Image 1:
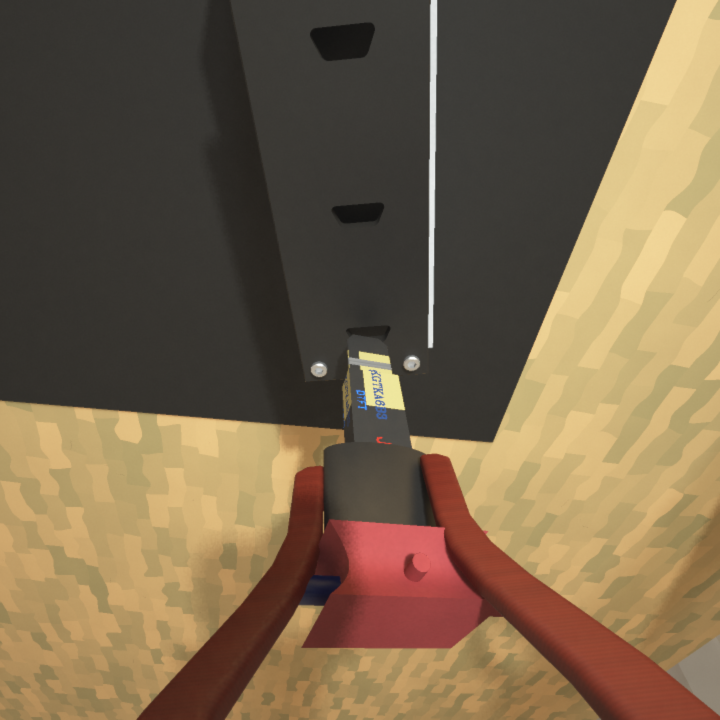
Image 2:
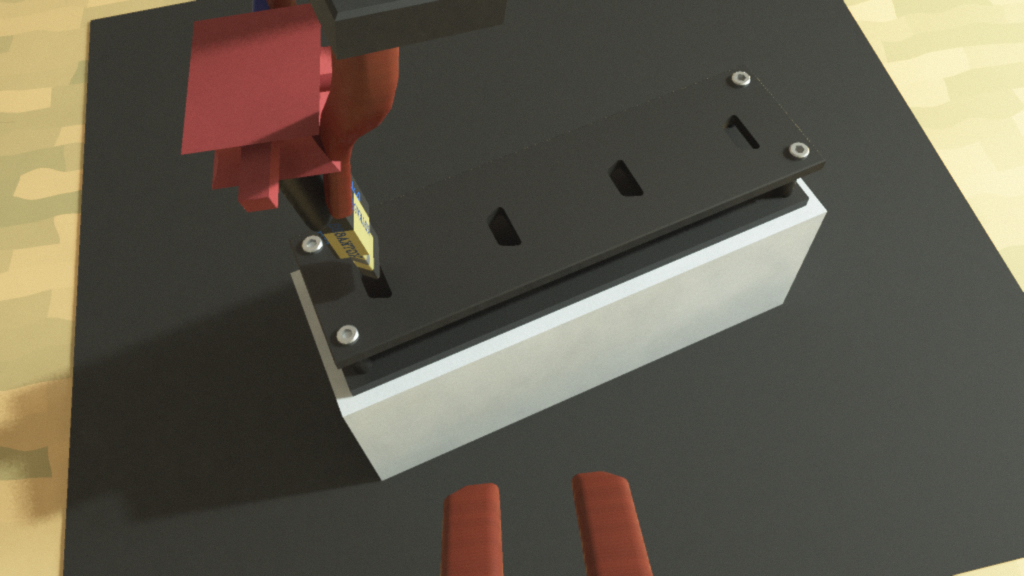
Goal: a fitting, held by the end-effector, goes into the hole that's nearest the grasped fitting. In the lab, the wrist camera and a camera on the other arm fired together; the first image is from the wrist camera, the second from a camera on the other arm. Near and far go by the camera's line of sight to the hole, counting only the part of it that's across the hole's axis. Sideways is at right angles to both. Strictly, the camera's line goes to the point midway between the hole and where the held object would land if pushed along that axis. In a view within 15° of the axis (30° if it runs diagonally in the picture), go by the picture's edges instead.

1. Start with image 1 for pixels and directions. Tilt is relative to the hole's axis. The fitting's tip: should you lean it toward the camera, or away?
away

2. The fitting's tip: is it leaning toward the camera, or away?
toward

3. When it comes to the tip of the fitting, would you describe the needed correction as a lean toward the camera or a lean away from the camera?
Away

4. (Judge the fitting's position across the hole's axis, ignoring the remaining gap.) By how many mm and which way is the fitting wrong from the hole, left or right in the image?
1.3 mm left

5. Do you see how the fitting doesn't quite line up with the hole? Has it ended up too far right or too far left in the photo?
It's ended up too far left.

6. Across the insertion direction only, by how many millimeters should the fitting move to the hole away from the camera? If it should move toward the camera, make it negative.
+1.3 mm

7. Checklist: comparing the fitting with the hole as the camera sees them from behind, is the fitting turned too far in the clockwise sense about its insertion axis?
Yes

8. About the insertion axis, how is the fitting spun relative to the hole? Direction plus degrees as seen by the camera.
CW 20°

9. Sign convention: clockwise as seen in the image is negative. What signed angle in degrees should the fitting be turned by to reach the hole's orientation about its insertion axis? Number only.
20

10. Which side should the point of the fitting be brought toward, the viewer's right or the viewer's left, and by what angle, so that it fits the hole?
The viewer's right, 4°
